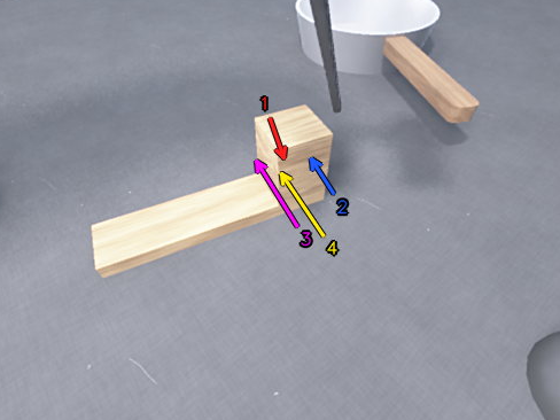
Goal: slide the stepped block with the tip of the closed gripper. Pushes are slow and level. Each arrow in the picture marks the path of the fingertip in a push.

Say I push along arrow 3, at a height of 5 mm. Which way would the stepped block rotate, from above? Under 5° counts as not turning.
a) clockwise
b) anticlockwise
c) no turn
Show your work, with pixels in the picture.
The push goes from (297, 226) to (256, 161).
In the picture, it goes mostly up.
The center of mass is at (254, 182). Projected to the push's height, it's at (255, 197).
The push's line passes right of the center of mass.
Pushing up, right of the center of mass, turns it counterclockwise.
Answer: b
